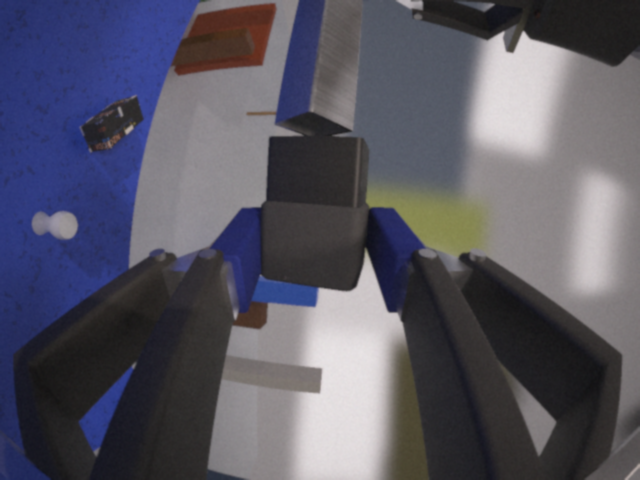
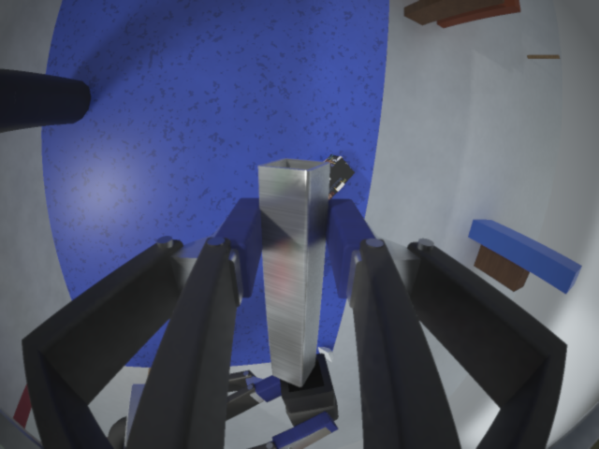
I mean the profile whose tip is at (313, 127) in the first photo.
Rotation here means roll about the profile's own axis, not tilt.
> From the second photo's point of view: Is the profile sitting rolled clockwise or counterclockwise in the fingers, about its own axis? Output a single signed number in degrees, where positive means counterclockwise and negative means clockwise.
-26.9
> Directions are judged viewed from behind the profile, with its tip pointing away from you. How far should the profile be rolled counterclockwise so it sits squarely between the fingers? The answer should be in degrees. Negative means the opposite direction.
+26.9
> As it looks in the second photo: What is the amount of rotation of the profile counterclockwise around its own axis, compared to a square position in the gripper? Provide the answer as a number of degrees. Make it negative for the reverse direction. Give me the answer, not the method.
-26.9
